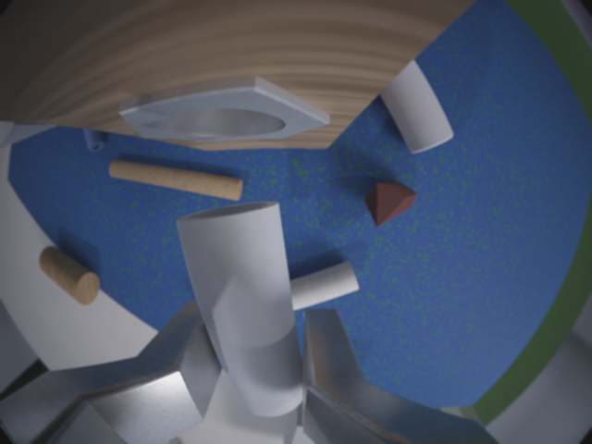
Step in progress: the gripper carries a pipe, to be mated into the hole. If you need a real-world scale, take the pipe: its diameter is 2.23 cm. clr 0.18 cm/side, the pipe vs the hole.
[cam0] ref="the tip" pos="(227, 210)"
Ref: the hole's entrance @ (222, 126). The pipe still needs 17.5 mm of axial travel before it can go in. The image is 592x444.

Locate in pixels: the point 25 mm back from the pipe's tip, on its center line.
(248, 311)

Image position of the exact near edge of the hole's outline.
(222, 108)

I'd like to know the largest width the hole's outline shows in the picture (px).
127

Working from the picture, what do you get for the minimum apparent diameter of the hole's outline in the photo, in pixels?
29

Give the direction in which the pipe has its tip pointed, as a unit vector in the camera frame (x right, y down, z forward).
[-0.12, -0.97, -0.19]

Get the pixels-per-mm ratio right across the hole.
4.9

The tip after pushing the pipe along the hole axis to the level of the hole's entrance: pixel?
(227, 128)

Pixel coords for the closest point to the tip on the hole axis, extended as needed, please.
(222, 211)

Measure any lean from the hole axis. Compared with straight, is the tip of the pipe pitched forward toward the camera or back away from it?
The tip is pitched back away from the camera.

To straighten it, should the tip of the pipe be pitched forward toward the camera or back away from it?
The tip should be pitched forward toward the camera.

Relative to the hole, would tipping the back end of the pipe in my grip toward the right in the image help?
No

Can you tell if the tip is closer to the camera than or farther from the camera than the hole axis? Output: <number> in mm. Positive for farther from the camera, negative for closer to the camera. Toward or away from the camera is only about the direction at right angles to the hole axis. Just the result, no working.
1.7

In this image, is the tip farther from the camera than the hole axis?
yes
